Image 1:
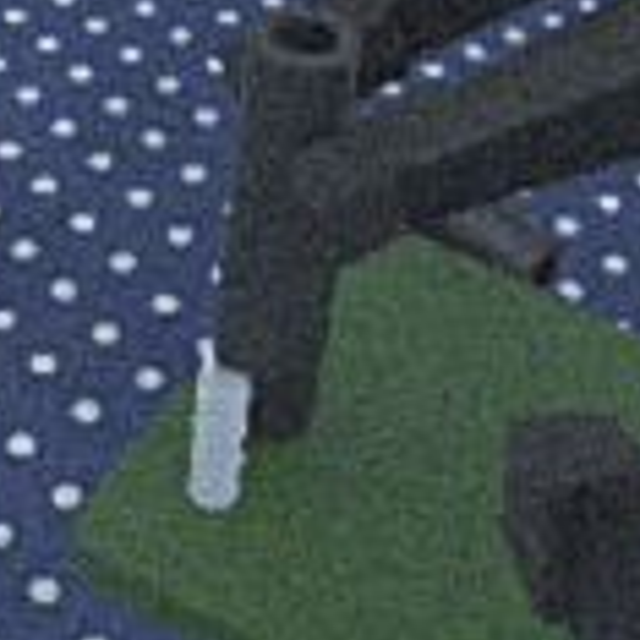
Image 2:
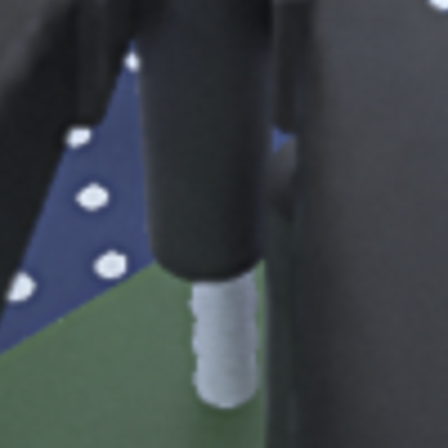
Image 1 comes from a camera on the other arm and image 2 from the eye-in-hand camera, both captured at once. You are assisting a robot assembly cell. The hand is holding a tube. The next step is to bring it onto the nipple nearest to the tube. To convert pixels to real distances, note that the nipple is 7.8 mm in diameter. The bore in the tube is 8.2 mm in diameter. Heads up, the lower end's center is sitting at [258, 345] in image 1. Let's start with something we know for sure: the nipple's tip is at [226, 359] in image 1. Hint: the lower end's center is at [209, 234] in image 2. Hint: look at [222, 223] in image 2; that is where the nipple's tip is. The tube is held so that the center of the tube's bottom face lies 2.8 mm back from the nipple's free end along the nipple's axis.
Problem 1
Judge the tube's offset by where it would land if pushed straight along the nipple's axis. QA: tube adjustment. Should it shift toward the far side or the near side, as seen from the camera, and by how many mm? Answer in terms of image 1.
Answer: Near side, 1 mm
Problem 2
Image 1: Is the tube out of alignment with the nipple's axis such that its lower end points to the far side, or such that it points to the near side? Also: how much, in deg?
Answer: 1° to the near side
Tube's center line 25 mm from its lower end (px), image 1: [279, 206]
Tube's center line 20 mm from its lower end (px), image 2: [206, 104]
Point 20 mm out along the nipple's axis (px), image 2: [218, 92]
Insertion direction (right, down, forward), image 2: [0.00, 0.80, 0.61]
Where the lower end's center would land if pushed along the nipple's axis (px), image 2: [210, 252]
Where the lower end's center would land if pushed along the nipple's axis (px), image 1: [256, 359]
